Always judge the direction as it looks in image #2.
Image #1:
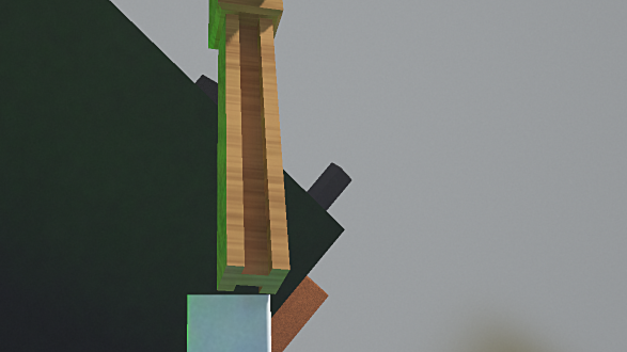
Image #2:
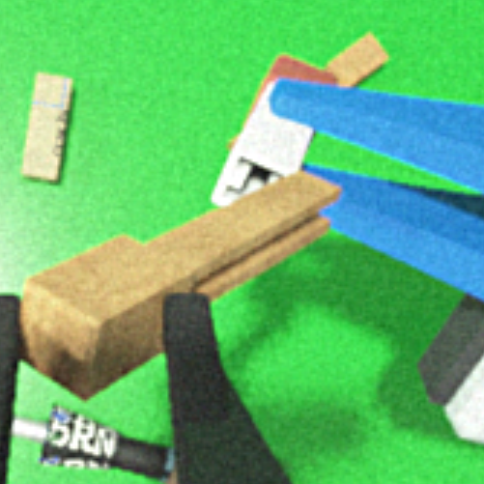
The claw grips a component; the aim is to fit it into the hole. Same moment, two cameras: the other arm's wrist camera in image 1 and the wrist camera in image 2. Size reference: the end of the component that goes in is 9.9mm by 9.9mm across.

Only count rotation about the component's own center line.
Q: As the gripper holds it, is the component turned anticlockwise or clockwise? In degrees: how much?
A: 12° clockwise
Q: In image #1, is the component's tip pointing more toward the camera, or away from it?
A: toward
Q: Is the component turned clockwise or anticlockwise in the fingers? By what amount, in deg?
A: 12° clockwise
